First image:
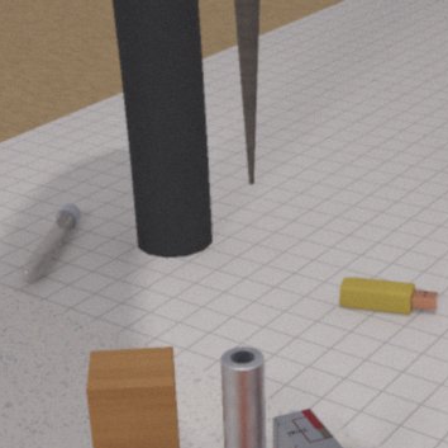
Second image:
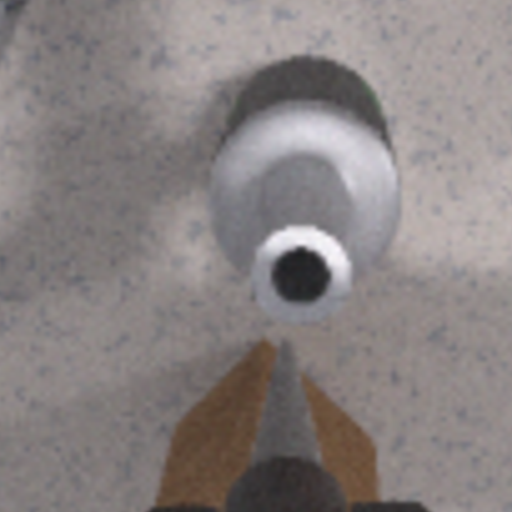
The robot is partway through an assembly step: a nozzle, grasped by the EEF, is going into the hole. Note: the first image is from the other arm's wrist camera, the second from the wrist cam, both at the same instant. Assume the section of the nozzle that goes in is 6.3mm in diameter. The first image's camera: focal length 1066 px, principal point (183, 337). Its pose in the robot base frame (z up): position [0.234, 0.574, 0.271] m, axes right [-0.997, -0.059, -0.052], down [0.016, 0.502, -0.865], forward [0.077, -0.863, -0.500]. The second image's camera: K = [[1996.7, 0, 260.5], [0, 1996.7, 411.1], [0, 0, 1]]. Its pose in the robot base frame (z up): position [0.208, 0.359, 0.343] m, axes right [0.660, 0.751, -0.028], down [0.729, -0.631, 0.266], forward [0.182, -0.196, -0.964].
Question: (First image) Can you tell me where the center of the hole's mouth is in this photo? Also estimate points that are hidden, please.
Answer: (242, 357)
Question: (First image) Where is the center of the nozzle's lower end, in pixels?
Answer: (251, 183)
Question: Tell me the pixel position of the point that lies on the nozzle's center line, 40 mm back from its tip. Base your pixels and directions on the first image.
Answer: (247, 18)
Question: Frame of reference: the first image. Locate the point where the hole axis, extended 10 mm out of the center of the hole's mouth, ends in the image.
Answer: (241, 324)
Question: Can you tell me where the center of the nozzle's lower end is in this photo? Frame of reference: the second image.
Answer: (285, 347)
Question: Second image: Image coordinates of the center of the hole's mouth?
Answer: (300, 275)
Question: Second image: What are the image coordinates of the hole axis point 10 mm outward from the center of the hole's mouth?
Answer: (299, 294)
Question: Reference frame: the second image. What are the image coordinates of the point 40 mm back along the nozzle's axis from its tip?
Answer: (286, 477)
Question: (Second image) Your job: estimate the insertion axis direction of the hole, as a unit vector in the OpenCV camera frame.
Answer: [0.03, -0.27, 0.96]
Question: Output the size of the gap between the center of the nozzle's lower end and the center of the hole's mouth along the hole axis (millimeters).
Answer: 51 mm
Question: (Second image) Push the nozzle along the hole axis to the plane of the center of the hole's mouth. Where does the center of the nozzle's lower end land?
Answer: (293, 242)
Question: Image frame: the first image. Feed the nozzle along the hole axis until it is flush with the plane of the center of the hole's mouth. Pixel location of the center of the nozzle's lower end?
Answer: (255, 360)
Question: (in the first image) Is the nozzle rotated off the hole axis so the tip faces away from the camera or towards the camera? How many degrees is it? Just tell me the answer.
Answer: Away, 1°
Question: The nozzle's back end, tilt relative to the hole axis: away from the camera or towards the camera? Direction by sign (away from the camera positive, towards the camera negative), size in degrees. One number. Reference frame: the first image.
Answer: -1
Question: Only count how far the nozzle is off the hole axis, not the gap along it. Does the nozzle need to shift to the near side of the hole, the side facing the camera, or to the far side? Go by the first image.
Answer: far
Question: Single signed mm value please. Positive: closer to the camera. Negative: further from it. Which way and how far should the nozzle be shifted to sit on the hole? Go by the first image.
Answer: -2
